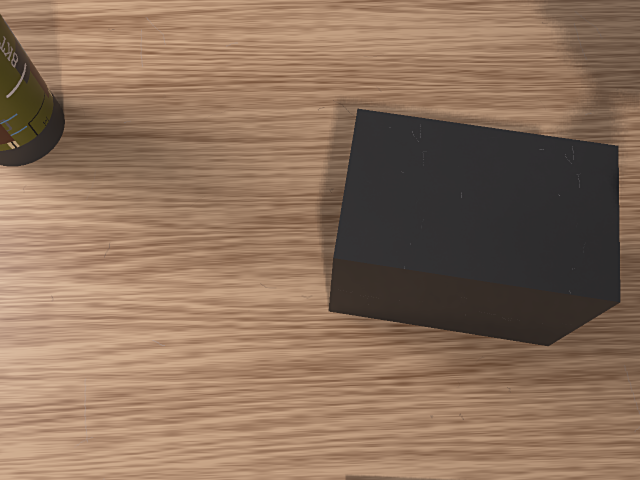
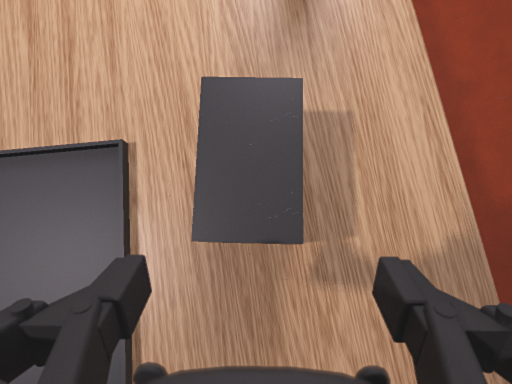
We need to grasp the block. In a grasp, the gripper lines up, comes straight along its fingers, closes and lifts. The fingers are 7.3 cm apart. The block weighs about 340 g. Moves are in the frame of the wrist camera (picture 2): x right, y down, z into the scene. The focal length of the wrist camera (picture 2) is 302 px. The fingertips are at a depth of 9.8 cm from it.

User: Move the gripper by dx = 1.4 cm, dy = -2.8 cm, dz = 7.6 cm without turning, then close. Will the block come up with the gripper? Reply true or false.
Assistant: false

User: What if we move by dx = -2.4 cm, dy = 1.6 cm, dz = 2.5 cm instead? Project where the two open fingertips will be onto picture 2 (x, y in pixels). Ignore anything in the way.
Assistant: (112, 296) and (291, 298)

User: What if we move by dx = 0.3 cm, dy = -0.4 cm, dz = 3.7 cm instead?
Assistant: (186, 242) and (349, 243)
